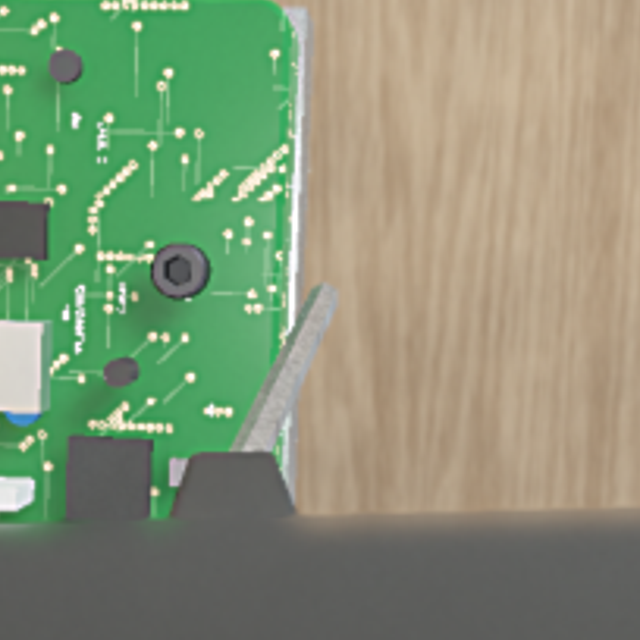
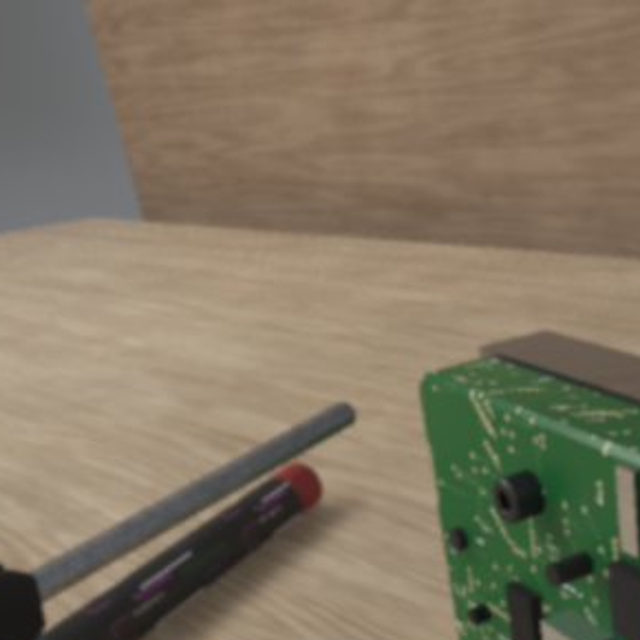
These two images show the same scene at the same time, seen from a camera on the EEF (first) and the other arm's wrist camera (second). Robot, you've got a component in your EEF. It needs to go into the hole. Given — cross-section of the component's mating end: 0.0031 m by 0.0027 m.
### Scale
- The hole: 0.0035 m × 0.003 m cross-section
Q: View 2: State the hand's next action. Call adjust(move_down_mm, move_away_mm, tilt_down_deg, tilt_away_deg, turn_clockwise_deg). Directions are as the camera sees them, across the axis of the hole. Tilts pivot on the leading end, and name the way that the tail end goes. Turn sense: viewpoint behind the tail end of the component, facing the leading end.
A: adjust(16.5, 8.5, -12, 17, 0)
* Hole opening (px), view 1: (177, 271)
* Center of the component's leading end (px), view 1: (324, 295)
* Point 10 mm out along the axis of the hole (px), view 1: (162, 271)
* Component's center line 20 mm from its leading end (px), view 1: (286, 375)
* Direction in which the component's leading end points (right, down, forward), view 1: [0.25, -0.40, 0.88]
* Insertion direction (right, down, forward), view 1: [0.16, -0.06, 0.99]
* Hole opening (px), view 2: (503, 502)
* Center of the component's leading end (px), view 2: (348, 411)
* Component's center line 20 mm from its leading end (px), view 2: (215, 486)
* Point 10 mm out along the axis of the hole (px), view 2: (439, 523)
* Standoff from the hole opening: 20.2 mm
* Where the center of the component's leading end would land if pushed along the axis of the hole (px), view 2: (494, 372)
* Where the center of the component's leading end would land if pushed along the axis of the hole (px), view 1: (336, 292)
